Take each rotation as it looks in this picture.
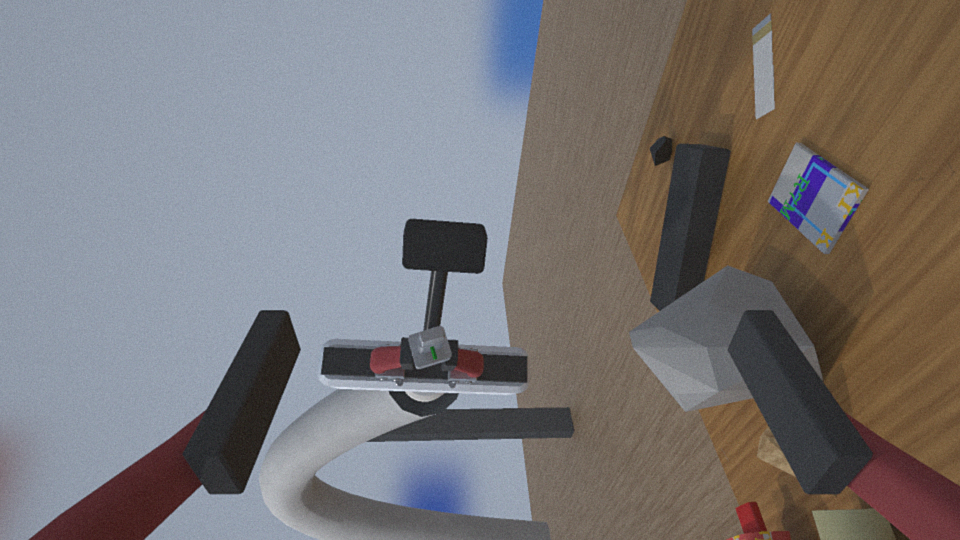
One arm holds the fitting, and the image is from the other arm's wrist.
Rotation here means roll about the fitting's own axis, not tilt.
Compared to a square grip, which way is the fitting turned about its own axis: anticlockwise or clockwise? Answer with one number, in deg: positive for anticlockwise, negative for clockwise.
19
